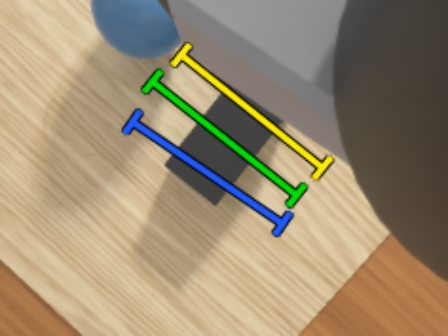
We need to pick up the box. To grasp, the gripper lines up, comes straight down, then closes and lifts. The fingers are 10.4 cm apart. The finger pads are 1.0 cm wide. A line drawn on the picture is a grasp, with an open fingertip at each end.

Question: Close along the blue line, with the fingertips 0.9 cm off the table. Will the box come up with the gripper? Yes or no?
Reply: Yes
